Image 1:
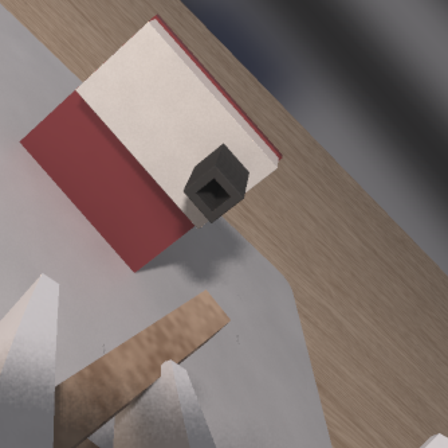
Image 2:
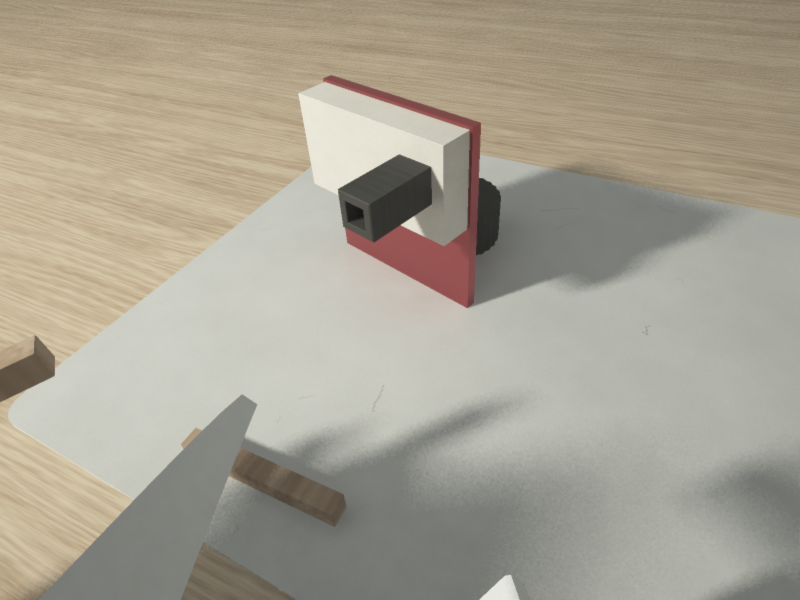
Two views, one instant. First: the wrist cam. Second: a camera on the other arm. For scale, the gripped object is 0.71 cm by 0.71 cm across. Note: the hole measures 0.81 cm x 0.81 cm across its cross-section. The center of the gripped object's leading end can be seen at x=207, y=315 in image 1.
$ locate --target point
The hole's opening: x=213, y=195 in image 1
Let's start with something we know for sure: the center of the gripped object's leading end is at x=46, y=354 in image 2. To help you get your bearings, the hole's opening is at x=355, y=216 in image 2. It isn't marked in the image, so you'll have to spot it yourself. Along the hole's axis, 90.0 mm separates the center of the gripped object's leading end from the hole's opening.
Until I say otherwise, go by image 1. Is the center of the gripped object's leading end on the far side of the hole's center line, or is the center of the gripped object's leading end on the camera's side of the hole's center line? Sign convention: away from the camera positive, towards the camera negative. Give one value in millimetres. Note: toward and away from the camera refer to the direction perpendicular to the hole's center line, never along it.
-10
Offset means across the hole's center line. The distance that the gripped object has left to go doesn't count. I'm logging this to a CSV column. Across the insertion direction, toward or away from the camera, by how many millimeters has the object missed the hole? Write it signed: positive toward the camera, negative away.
10
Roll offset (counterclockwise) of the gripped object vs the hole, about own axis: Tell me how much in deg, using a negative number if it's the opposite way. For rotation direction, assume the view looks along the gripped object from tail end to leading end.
+7
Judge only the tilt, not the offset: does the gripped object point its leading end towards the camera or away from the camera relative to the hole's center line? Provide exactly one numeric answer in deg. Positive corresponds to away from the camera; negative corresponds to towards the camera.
+4
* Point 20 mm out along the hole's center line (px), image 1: x=205, y=217
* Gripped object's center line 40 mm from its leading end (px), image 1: x=85, y=403
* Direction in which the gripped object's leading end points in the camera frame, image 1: [0.53, -0.02, 0.85]
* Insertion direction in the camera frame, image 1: [0.24, -0.19, 0.95]
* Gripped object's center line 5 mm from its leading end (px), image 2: x=22, y=366
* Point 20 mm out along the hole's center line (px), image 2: x=305, y=246
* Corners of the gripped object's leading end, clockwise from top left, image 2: x=36, y=334, x=55, y=356, x=56, y=375, x=35, y=352
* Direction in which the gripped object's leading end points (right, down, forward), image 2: [0.86, -0.45, 0.23]
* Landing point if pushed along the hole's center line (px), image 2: x=350, y=182
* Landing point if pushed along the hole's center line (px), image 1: x=241, y=172
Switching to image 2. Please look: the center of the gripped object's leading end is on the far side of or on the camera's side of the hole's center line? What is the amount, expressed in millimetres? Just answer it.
Camera's side, 7 mm
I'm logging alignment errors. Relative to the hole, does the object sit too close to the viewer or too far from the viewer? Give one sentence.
It sits too close to the viewer.
